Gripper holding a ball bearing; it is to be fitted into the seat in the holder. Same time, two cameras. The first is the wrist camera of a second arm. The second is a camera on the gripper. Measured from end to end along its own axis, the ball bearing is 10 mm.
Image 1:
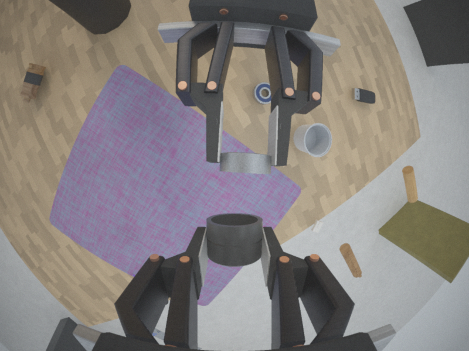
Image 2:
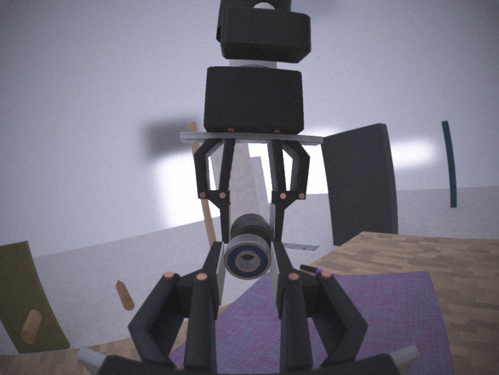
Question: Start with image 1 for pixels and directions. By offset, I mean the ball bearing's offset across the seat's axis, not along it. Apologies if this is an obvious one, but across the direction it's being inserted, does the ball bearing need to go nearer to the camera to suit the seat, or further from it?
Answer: further
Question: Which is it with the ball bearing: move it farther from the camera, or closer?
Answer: Move it farther from the camera, 10 mm.
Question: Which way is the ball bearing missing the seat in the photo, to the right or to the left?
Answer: It's missing it to the right.
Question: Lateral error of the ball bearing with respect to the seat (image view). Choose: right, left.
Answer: Right
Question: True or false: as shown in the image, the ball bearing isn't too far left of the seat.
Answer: True
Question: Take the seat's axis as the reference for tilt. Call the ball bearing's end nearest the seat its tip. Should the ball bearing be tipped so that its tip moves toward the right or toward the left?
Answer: Its tip should move toward the right.
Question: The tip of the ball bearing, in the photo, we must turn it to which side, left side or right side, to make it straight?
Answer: right
